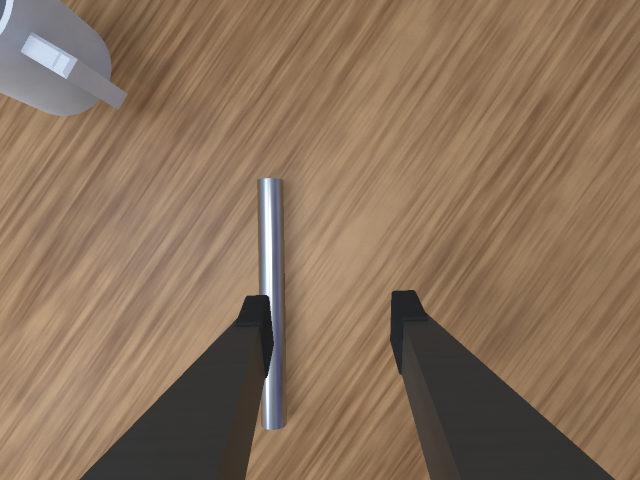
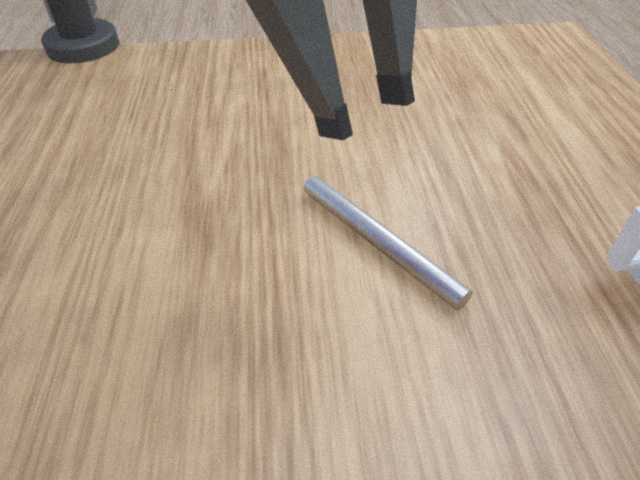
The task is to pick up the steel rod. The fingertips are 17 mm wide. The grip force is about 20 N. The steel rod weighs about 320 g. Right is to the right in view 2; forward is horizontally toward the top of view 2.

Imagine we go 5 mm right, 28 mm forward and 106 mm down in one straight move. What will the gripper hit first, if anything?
Nothing
